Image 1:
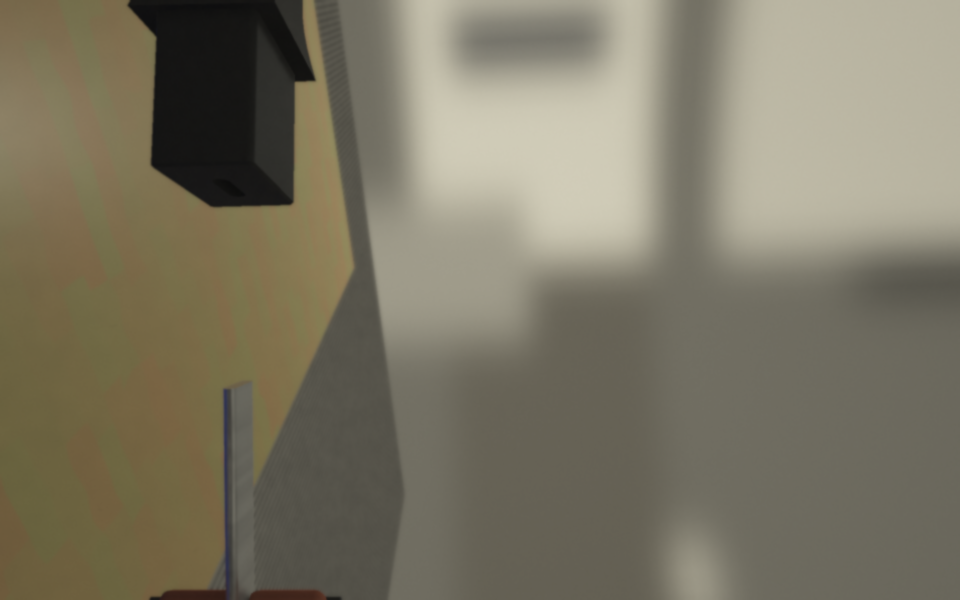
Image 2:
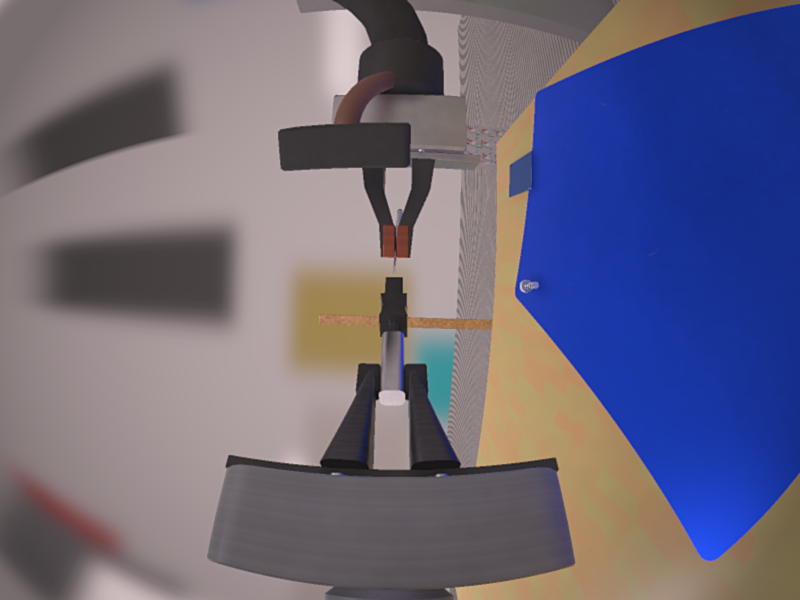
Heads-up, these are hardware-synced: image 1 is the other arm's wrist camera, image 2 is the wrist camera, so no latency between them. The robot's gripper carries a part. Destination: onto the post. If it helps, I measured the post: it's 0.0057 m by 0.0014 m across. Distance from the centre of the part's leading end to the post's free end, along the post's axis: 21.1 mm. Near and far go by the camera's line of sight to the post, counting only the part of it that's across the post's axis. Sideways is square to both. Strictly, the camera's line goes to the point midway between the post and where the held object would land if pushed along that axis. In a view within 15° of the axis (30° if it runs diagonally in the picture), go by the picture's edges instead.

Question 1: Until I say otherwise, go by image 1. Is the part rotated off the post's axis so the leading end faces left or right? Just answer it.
Left

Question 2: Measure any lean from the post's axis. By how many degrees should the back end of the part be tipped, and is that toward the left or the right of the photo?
2°, toward the left.

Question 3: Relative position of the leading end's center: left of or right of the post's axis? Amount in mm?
1 mm left

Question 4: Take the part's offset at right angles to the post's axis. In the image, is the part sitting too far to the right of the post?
No

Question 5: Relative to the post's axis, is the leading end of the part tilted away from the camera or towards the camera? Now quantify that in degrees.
9° towards

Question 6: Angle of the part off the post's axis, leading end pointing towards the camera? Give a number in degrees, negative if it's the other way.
9

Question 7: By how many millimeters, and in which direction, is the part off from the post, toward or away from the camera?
1 mm away from the camera
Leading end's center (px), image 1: [229, 188]
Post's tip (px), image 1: [238, 384]
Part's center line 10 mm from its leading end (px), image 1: [231, 100]
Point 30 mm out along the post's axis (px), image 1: [235, 103]
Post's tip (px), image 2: [394, 269]
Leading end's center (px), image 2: [394, 286]
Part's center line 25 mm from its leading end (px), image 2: [393, 314]
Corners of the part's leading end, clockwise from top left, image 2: [385, 276], [402, 276], [402, 295], [386, 295]
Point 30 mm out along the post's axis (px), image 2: [391, 292]
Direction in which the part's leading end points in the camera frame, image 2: [0.00, -0.64, 0.77]
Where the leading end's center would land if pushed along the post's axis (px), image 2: [395, 270]
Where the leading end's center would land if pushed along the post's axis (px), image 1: [231, 383]

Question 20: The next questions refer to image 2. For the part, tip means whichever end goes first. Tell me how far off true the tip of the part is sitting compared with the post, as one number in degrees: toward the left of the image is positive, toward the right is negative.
2°
